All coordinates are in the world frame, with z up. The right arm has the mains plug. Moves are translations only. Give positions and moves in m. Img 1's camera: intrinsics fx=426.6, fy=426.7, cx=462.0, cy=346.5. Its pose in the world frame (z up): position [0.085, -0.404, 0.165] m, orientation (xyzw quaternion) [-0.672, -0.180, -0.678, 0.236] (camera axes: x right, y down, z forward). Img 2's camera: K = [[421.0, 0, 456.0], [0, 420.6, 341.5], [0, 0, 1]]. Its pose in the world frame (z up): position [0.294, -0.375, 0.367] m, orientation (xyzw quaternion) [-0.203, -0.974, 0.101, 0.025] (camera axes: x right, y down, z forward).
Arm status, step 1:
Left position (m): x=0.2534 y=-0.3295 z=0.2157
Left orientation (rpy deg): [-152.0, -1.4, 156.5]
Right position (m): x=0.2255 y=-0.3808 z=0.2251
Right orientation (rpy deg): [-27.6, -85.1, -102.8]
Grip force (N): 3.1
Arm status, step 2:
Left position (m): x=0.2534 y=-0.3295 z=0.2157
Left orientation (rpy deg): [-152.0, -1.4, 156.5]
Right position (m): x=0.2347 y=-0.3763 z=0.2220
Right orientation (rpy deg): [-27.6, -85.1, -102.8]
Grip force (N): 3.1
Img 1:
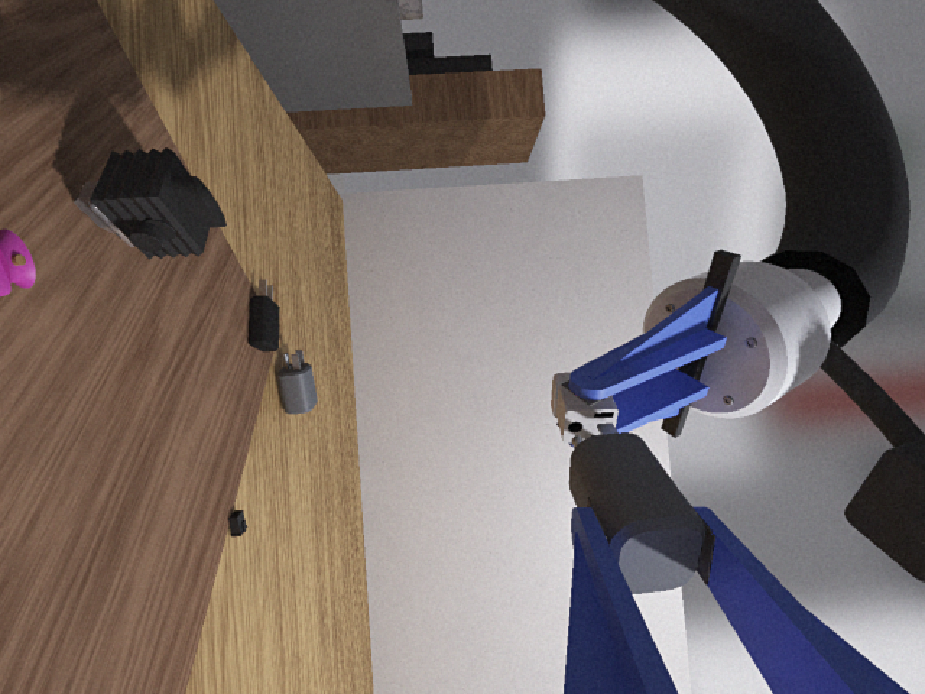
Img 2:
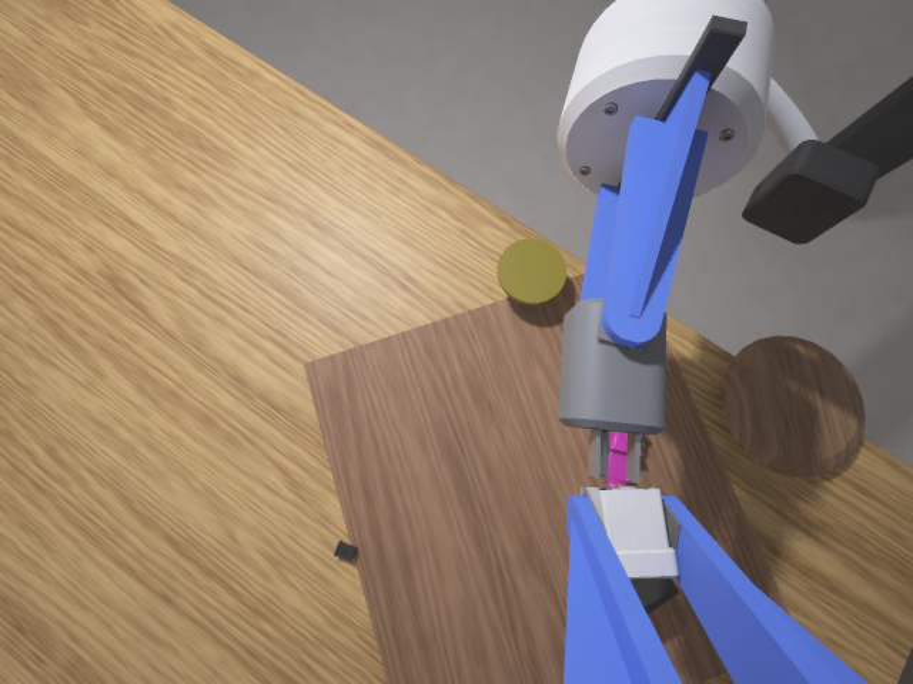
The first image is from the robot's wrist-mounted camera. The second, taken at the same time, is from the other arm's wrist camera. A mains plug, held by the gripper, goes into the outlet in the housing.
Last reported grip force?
3.1 N
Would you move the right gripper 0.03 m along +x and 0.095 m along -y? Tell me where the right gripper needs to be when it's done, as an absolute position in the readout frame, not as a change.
x=0.2647 y=-0.4713 z=0.2220
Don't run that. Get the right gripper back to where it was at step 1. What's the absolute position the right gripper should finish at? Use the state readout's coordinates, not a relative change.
x=0.2255 y=-0.3808 z=0.2251
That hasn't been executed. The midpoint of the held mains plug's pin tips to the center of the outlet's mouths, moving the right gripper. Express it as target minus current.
x=-0.0017 y=0.0042 z=0.0002
